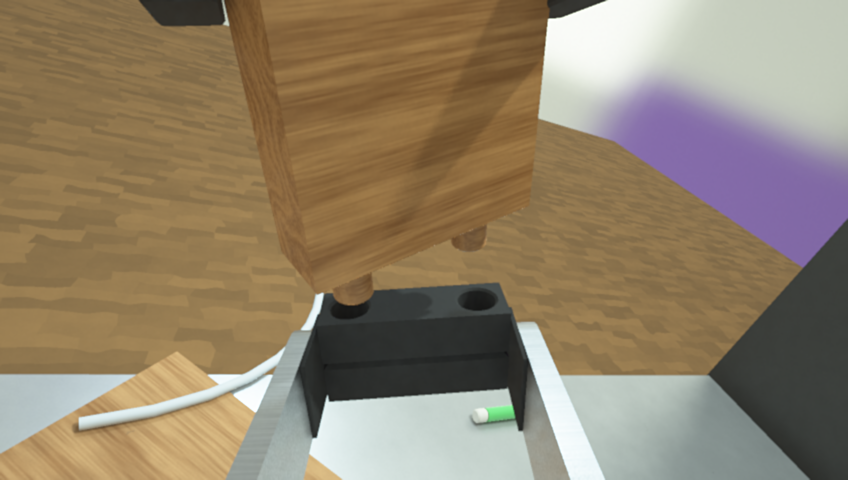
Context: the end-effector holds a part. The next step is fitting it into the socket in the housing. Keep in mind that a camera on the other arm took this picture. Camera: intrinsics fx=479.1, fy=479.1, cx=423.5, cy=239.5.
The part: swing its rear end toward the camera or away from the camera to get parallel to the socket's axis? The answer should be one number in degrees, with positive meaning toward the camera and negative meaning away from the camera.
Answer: -7
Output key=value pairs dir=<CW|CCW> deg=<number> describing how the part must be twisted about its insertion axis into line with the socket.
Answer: dir=CW deg=31
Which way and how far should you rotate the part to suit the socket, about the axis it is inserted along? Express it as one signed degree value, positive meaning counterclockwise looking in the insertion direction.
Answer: -31°
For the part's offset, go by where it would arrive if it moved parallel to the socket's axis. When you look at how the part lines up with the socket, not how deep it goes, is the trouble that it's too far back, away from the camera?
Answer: No
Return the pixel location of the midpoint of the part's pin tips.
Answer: (415, 267)
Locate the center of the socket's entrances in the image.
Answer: (413, 302)
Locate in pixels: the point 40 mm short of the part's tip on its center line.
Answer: (405, 76)
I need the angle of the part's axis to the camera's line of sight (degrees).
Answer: 54°
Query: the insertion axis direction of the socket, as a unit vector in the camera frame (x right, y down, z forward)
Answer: [0.03, 0.90, 0.44]
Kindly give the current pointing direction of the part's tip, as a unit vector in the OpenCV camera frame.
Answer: [0.03, 0.84, 0.55]
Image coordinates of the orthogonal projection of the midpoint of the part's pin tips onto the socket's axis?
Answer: (411, 258)
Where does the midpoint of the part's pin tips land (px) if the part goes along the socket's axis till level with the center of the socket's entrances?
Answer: (417, 312)
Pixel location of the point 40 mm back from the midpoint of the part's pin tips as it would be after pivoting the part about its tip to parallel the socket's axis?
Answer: (405, 71)
